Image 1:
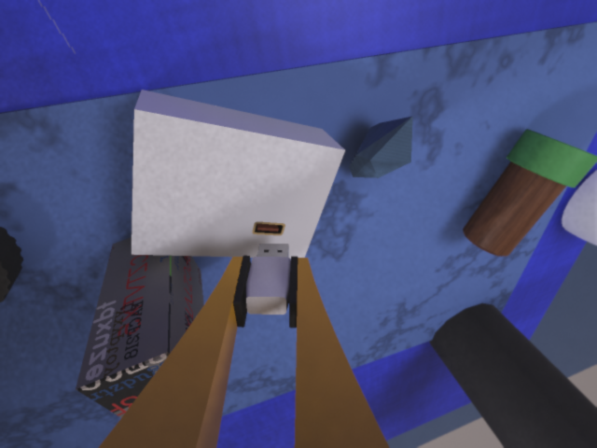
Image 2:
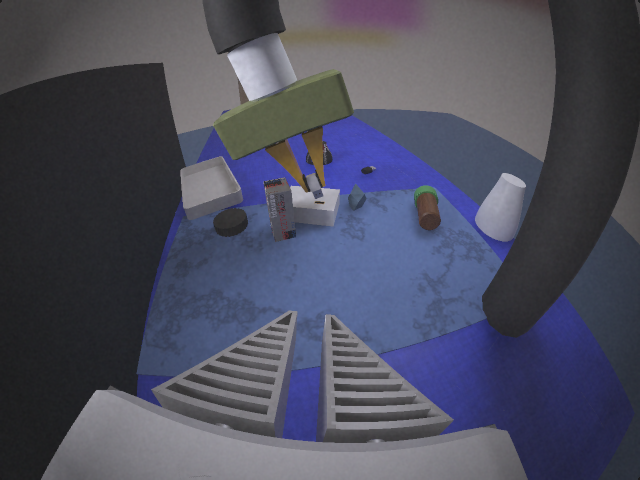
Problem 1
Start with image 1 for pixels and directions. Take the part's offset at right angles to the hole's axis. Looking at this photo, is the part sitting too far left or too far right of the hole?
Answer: It's sitting too far left.

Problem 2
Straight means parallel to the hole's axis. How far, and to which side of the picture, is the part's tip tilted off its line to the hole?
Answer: 15.8° to the right

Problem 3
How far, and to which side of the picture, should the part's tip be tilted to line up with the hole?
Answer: 15.8° to the left

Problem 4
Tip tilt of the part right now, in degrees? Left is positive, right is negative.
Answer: -15.8°

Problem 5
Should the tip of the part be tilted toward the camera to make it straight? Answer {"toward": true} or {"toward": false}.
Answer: {"toward": true}

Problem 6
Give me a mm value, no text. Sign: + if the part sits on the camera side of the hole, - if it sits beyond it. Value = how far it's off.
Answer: -2

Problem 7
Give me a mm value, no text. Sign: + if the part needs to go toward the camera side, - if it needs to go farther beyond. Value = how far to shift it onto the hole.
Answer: 2

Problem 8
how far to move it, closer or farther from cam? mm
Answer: closer, 2 mm

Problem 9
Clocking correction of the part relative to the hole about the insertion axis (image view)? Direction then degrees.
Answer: CW 15.6 deg

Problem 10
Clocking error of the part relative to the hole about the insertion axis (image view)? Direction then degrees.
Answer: CCW 15.6 deg
